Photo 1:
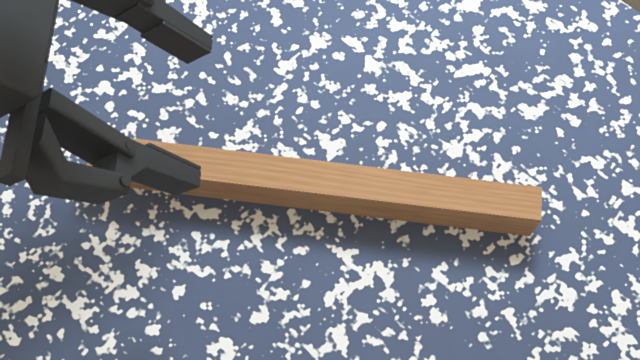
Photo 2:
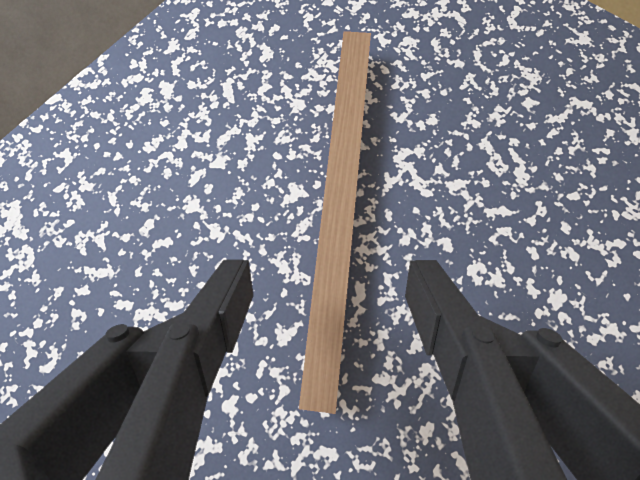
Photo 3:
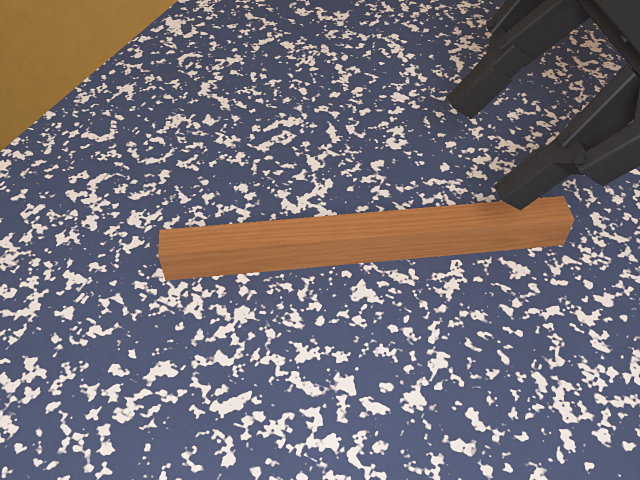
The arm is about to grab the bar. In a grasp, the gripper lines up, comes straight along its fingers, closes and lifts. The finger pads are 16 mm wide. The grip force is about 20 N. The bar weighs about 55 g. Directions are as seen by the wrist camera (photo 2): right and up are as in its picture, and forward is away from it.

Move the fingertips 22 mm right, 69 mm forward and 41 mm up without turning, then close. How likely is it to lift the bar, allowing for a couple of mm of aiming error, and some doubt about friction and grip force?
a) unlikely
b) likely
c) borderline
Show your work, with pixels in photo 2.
Open fingertips: (315, 194) and (411, 194)
Their height above the table: 15 mm
Way in: clear.
The fingers overlap it by 16 mm from their tips.
Width at the pads: 17 mm
Once gripped, the pads press on it head-on.
Weight: about 55 g
Center of mass: (339, 200)
The pads can hold that.
Answer: b

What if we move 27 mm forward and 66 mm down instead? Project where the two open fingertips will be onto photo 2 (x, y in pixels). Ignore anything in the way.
(264, 413) and (389, 416)

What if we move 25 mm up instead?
(251, 210) and (407, 210)

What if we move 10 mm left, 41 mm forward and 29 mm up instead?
(249, 209) and (363, 209)

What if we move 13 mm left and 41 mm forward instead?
(244, 267) and (356, 268)

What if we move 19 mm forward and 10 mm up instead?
(261, 249) and (394, 249)

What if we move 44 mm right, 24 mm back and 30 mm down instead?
(385, 392) and (587, 395)

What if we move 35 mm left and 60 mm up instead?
(157, 116) and (311, 114)

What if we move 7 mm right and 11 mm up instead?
(270, 248) and (426, 248)
